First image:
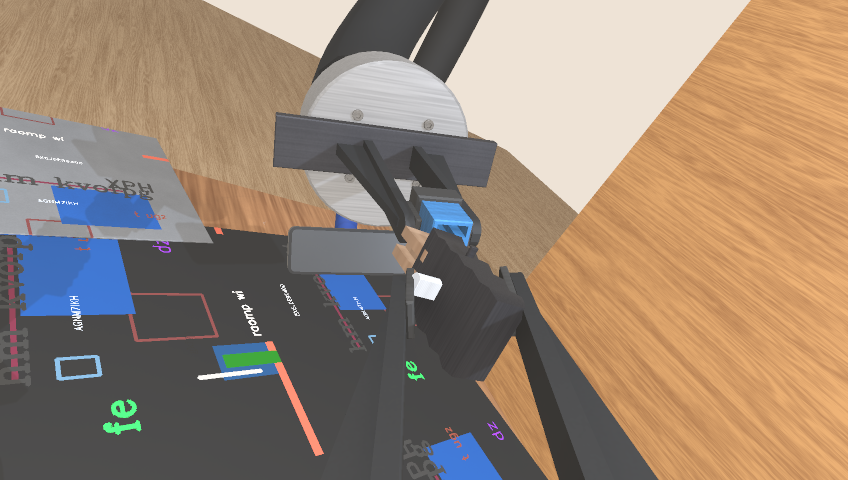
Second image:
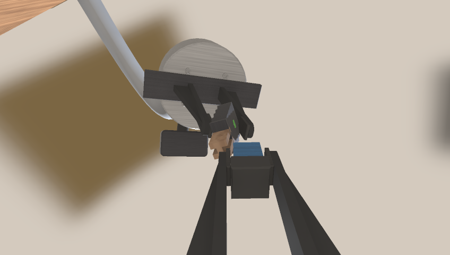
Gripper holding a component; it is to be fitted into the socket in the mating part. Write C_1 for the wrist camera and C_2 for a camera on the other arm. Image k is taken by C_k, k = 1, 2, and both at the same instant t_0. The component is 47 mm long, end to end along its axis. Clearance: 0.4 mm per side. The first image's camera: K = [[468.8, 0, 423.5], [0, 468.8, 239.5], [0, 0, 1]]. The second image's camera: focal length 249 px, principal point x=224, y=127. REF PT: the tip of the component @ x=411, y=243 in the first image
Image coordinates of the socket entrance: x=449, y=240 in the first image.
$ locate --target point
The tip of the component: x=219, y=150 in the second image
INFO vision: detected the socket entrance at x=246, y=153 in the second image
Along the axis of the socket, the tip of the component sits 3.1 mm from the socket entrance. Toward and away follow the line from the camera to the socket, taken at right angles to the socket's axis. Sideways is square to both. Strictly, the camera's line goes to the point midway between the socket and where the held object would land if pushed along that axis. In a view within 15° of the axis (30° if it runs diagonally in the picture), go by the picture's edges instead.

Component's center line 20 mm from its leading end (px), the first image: x=439, y=278
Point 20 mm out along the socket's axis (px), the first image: x=472, y=274
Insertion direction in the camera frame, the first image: [-0.25, -0.46, 0.85]
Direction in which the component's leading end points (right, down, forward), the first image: [-0.37, -0.44, 0.82]
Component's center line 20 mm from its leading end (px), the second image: x=224, y=133
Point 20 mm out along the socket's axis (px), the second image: x=243, y=135
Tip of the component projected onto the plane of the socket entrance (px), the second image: x=219, y=153
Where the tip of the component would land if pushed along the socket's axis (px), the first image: x=409, y=238
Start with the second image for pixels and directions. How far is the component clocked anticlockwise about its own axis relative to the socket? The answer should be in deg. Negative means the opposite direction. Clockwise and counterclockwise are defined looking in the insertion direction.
-17
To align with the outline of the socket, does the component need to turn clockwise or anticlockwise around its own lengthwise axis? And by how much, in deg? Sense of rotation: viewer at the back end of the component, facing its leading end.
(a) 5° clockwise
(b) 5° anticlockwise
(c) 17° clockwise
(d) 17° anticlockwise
d
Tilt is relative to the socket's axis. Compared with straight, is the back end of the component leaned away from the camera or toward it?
Away from the camera
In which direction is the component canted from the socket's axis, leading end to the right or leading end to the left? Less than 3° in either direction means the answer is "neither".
Left
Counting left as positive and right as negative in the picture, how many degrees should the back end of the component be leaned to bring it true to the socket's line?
7°
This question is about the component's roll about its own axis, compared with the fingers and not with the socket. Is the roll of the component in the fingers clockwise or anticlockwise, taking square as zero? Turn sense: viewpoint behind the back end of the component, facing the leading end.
Clockwise
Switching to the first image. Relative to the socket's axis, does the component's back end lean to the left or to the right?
Right
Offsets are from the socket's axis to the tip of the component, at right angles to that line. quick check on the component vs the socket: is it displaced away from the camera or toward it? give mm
toward the camera, 7.7 mm
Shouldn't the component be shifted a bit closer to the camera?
No
